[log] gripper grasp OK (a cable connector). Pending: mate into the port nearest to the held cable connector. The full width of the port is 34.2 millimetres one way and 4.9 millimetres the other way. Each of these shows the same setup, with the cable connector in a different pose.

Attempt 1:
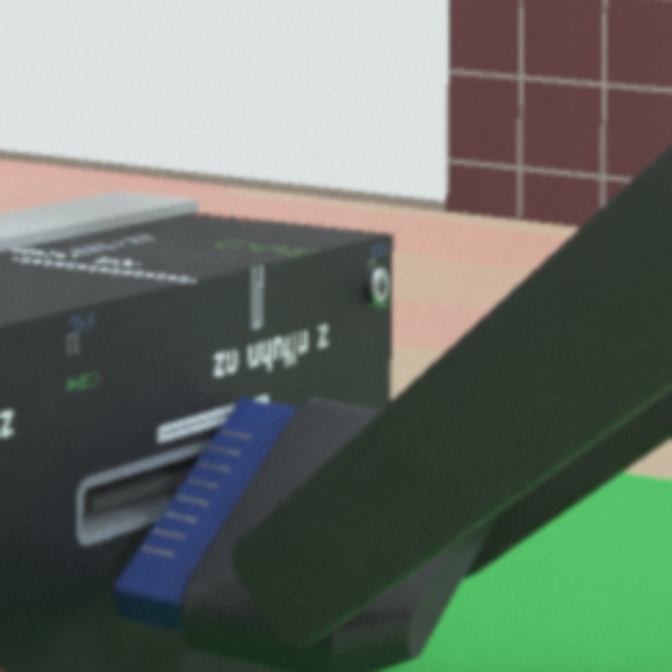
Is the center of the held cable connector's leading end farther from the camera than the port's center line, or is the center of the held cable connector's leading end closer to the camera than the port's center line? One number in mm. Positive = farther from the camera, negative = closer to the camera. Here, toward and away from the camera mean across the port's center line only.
1.9

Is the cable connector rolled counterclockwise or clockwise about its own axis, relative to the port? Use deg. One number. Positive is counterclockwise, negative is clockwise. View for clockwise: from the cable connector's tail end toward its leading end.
27.7

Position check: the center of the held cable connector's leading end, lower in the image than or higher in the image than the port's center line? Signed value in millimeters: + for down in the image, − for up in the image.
1.6

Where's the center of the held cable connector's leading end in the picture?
(181, 503)

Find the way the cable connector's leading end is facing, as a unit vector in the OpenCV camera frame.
[-0.83, -0.07, 0.55]

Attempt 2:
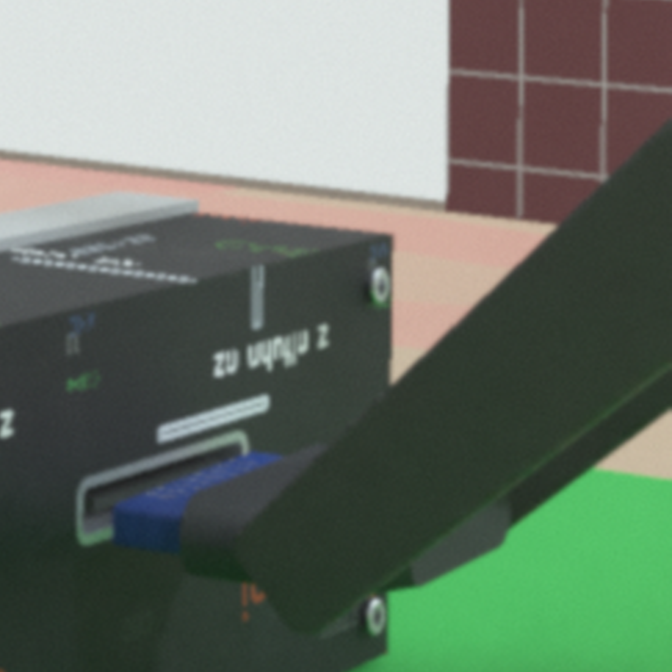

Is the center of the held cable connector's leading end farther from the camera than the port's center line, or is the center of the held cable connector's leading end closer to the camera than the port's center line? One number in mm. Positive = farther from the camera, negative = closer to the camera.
-2.8

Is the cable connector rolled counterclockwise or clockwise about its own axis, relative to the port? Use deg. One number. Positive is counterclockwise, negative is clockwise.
0.0

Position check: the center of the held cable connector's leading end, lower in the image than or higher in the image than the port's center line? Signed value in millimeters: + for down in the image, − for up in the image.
0.8

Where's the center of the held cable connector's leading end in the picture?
(184, 496)

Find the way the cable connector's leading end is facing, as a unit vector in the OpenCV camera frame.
[-0.83, 0.00, 0.56]

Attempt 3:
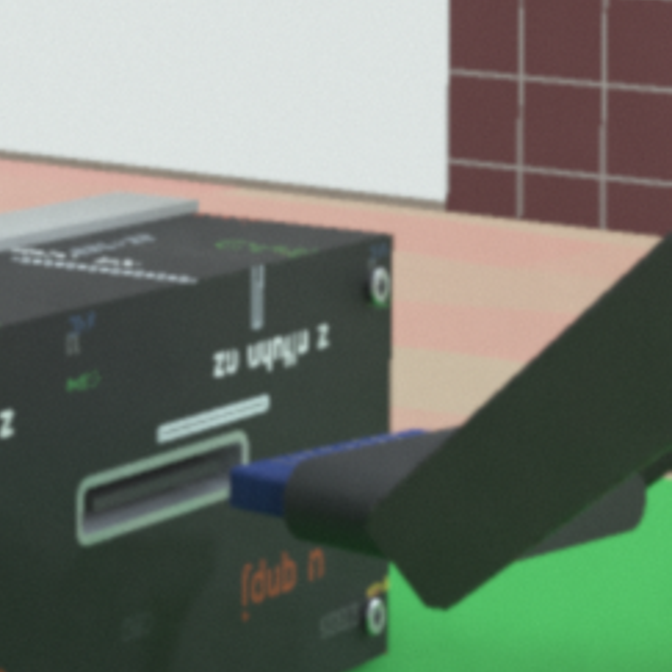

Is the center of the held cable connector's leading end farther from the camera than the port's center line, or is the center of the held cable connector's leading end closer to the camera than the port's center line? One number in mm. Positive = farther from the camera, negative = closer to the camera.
9.9

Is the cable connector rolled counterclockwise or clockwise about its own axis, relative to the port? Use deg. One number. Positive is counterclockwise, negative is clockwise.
0.0

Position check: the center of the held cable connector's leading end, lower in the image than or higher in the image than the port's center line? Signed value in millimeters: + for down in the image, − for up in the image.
-4.7

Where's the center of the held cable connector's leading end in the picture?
(325, 466)

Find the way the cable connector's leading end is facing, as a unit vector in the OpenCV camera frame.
[-0.68, 0.00, 0.73]

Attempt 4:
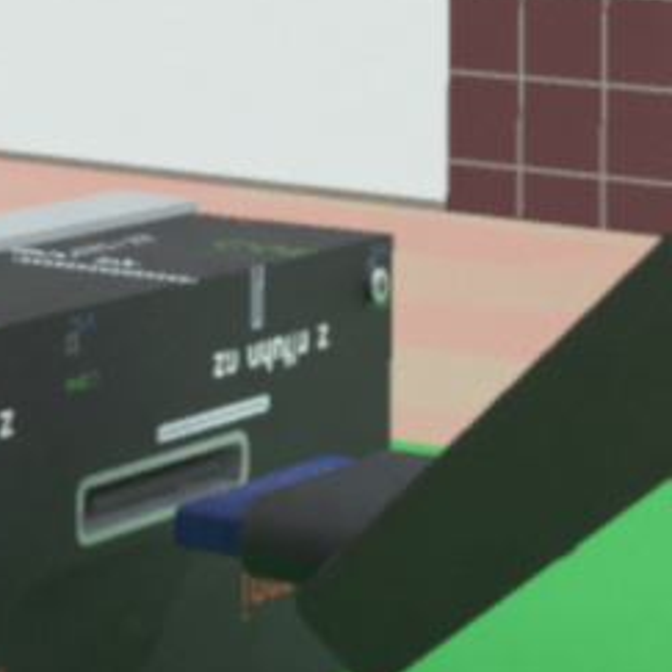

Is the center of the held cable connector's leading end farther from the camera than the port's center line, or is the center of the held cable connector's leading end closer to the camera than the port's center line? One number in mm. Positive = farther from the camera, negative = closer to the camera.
0.2

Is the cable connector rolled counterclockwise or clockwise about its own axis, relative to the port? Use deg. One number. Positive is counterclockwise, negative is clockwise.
0.0

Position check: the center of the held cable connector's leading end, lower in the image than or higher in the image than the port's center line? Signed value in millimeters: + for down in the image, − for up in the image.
-0.1

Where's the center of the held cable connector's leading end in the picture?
(253, 499)

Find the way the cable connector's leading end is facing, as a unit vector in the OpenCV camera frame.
[-0.79, 0.00, 0.61]
